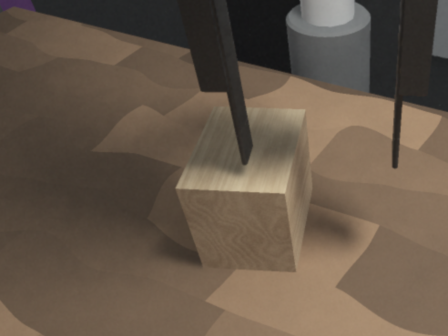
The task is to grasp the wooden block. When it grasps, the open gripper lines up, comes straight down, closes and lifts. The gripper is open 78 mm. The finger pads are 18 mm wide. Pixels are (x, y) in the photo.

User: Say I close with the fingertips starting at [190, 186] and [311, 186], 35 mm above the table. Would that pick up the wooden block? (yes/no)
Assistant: yes
